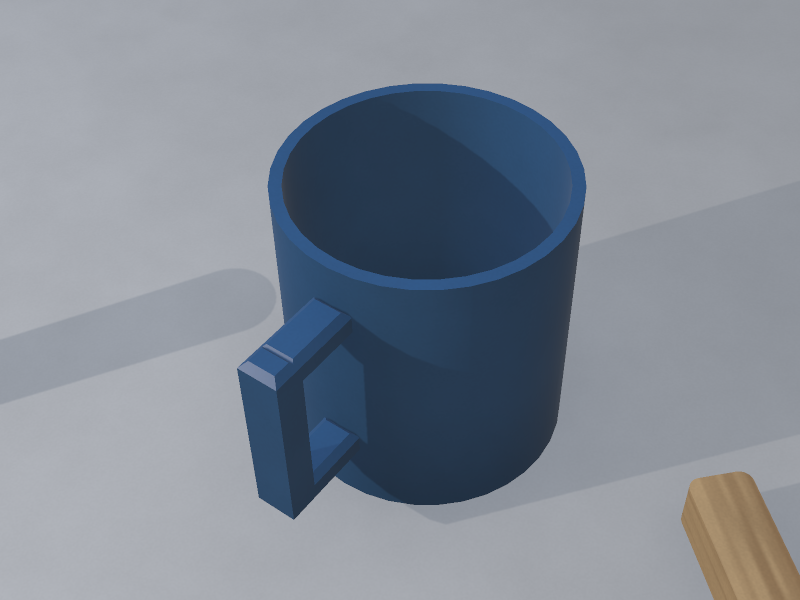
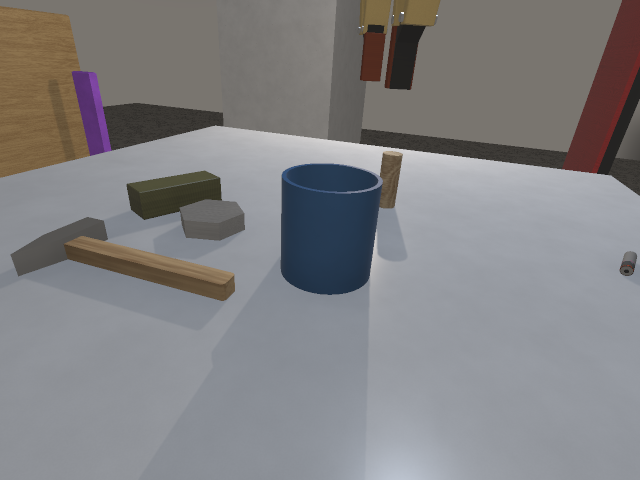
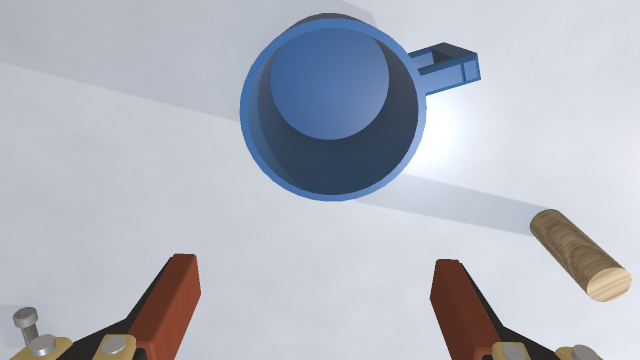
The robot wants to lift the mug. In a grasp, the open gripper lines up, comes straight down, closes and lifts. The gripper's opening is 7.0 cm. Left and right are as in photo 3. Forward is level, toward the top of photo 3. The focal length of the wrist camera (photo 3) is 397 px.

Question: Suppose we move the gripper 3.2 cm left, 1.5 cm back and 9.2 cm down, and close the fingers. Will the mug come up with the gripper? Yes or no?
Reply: No

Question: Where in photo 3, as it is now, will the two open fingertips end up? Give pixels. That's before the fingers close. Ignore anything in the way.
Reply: (191, 188) and (324, 190)

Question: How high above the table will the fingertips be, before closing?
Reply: 6.4 cm

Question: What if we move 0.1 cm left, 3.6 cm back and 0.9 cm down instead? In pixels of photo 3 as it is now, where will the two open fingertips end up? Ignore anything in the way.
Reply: (216, 341) and (412, 344)

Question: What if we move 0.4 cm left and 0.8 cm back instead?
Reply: (188, 295) and (414, 300)
